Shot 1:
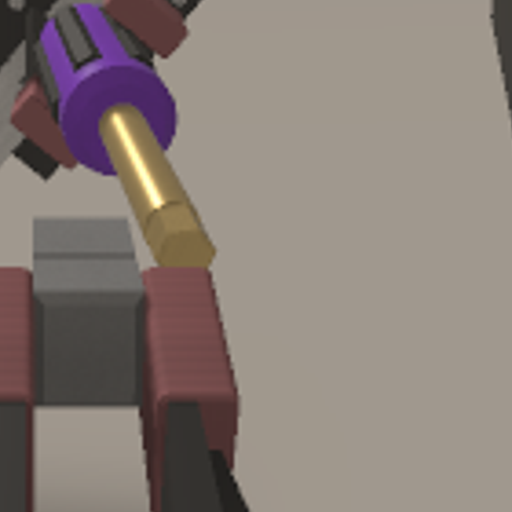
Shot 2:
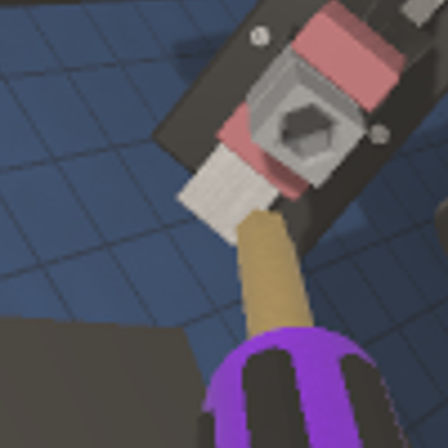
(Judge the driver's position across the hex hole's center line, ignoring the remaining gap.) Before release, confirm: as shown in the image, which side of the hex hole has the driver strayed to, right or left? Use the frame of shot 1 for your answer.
Right
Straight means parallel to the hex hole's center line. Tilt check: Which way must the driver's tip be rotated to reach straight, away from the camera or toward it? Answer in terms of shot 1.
The tip must be rotated 2° toward the camera.
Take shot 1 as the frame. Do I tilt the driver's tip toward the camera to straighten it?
Yes.
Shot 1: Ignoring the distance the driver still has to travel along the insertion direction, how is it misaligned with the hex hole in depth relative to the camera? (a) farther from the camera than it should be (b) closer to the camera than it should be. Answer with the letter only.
a
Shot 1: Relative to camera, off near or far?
Far
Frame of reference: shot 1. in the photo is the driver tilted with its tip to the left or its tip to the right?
right
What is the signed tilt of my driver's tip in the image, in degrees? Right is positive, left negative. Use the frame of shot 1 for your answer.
4°
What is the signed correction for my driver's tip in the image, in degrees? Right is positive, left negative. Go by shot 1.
-4°
